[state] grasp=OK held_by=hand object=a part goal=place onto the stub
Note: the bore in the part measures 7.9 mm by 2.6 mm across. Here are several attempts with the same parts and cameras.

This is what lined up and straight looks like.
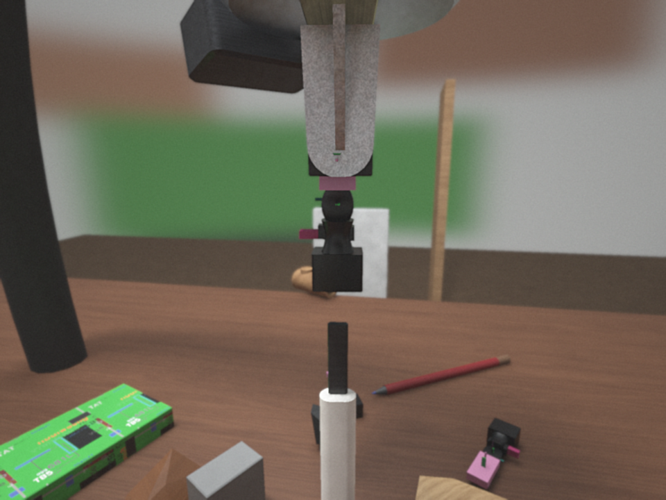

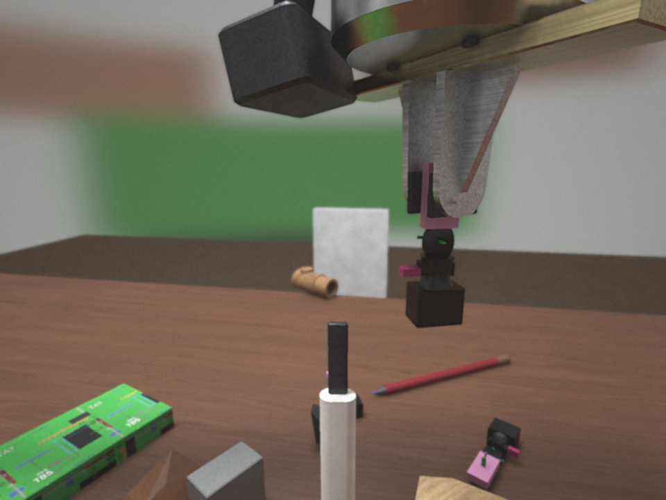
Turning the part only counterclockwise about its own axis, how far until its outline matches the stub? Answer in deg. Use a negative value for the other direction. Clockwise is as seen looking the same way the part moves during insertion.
-11.9
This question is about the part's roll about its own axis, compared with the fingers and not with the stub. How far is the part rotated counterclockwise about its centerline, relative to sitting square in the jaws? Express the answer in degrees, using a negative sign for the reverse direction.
-18.1
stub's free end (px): (337, 322)
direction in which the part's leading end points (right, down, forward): [0.00, 0.97, 0.25]
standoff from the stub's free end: 0.7 mm

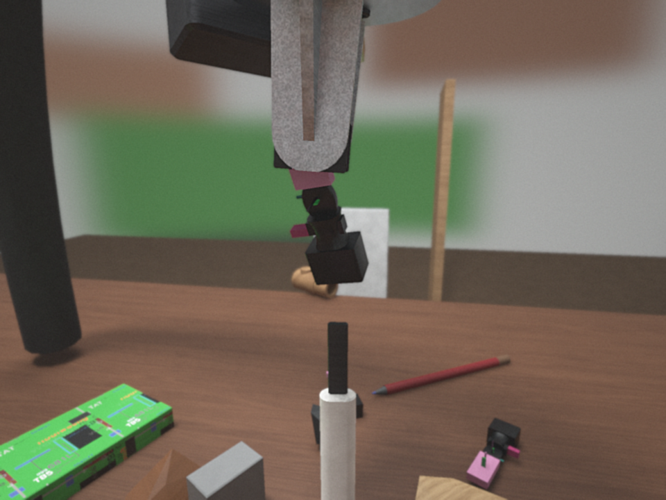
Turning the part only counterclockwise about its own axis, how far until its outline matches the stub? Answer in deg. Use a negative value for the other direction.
15.5
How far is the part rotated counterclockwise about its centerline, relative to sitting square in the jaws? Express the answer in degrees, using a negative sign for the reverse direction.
-13.6
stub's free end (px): (337, 322)
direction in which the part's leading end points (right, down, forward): [0.26, 0.84, 0.48]
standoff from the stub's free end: 18.4 mm

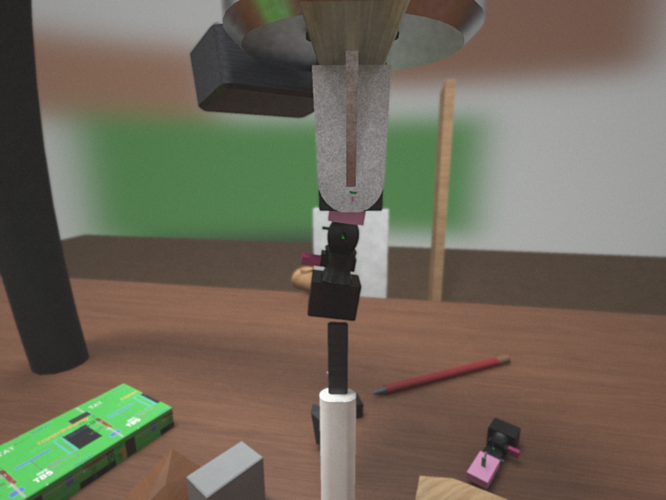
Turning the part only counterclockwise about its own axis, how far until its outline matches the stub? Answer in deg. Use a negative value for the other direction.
-4.7
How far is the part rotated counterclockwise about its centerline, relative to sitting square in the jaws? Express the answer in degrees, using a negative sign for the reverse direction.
5.1
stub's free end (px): (337, 322)
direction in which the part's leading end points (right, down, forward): [-0.15, 0.94, 0.31]
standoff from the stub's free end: 3.4 mm

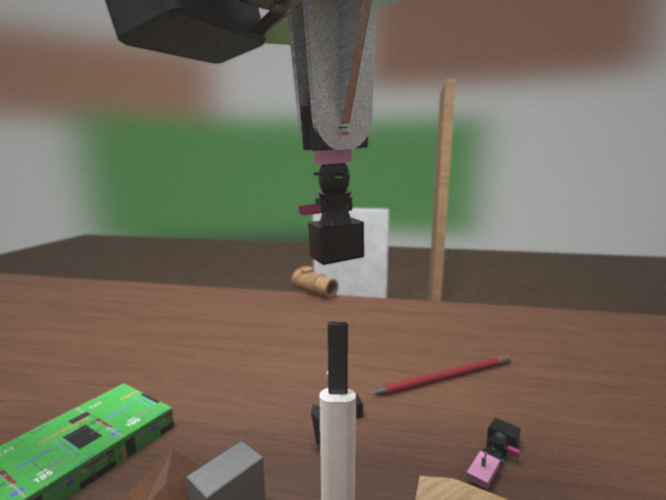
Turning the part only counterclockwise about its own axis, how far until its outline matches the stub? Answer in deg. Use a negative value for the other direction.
-28.5
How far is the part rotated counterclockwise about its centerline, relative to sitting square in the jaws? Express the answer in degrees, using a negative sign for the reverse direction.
0.0
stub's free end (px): (337, 322)
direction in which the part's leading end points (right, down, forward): [0.04, 0.95, 0.31]
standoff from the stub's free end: 22.5 mm

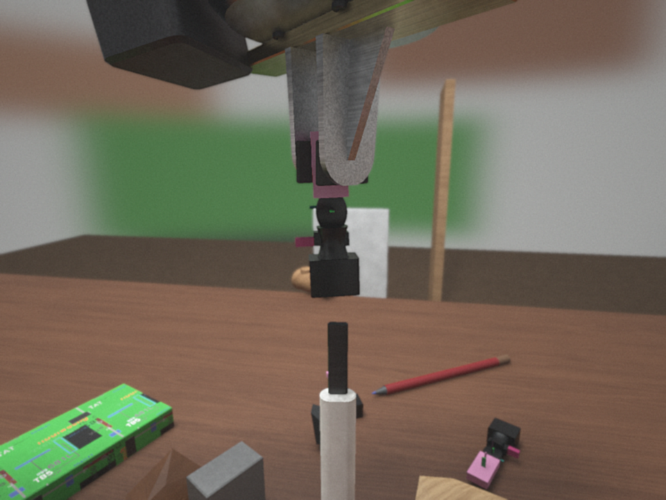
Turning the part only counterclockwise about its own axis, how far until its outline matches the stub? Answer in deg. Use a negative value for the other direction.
-6.4
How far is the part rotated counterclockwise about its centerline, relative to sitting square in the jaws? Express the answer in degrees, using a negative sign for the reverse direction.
-31.8
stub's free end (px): (337, 322)
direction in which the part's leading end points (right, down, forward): [0.04, 0.98, 0.20]
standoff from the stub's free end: 10.9 mm

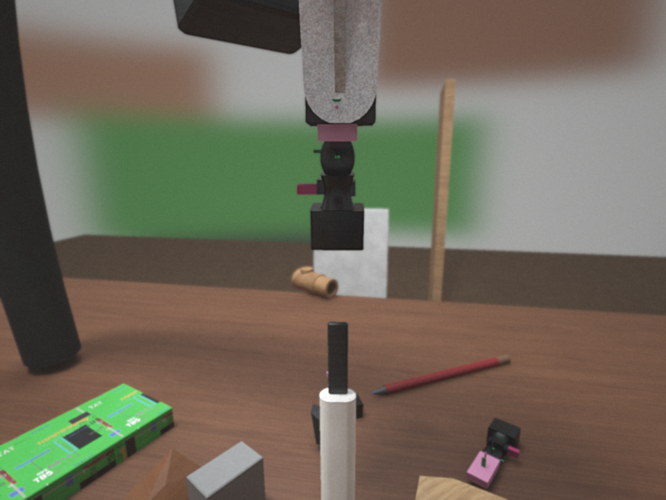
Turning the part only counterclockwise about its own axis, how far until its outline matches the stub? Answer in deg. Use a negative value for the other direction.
0.0
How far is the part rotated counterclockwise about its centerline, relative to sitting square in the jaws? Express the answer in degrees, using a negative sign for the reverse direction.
0.0
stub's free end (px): (337, 322)
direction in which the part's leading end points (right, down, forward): [0.00, 0.94, 0.34]
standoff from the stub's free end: 29.5 mm

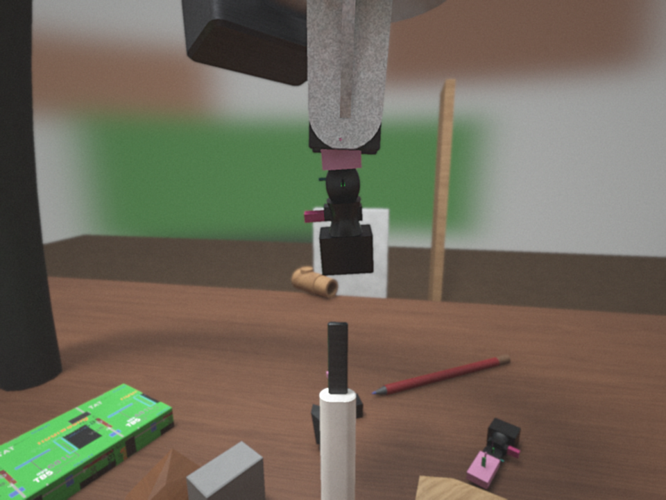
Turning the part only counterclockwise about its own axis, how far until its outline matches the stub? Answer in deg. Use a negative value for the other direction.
-1.3
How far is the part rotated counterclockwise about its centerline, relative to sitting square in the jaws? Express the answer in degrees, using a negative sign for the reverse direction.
0.6
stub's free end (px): (337, 322)
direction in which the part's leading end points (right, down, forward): [0.06, 0.92, 0.39]
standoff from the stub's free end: 21.5 mm
